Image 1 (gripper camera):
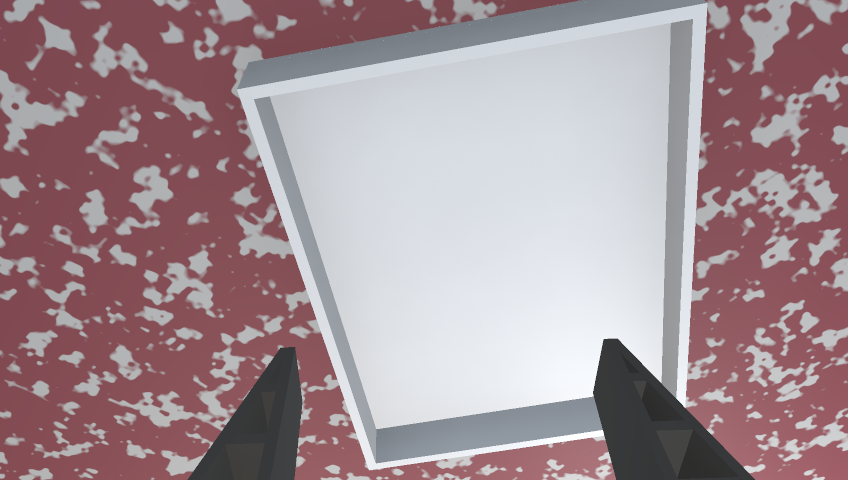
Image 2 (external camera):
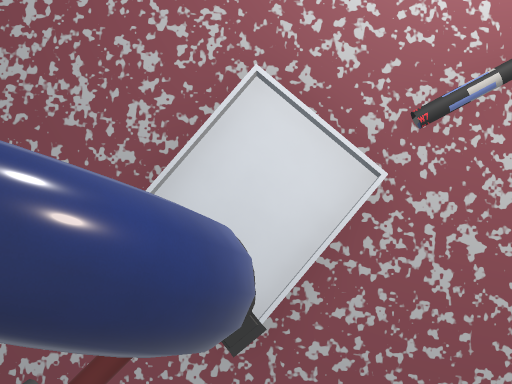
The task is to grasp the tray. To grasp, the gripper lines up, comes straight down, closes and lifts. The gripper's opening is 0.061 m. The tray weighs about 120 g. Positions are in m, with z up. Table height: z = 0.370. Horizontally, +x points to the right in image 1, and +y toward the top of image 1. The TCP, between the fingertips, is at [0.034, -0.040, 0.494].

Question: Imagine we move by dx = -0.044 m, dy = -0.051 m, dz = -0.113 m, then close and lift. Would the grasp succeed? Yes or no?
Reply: Yes

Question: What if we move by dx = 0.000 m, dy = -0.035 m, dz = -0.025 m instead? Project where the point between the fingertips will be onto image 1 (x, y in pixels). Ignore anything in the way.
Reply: [440, 399]
